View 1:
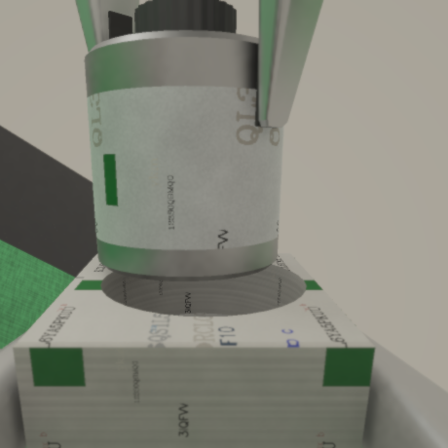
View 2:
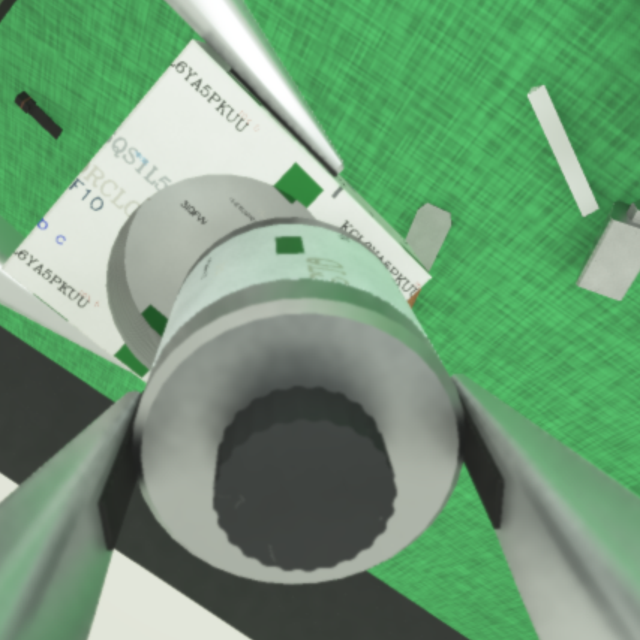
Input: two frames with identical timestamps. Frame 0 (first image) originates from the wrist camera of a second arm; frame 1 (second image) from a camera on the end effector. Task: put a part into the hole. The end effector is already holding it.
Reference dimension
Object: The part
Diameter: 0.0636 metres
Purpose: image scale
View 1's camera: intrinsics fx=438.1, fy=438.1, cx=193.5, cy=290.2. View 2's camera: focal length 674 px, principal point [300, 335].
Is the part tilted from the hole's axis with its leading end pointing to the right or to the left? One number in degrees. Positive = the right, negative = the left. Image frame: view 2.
-1

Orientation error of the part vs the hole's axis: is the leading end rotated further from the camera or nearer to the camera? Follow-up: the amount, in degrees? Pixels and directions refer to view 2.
1° nearer

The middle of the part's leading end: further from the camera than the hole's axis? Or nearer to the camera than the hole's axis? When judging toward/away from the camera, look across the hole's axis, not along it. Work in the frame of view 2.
Further

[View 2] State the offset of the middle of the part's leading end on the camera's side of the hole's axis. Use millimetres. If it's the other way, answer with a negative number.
-7.9
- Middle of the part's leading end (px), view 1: [188, 259]
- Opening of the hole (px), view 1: [203, 279]
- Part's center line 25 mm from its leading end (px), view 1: [187, 189]
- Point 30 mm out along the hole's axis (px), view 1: [203, 184]
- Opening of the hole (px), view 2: [224, 292]
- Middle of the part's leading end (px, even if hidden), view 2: [289, 327]
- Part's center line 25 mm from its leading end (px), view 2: [292, 366]
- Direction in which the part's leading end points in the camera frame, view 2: [-0.05, -0.39, 0.92]
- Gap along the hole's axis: 1.9 mm
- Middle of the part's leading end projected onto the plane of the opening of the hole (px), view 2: [288, 325]
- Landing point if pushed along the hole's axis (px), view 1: [188, 264]

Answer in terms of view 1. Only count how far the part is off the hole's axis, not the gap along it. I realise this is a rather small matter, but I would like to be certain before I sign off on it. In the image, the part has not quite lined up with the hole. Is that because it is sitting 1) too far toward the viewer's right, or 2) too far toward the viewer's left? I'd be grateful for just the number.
2
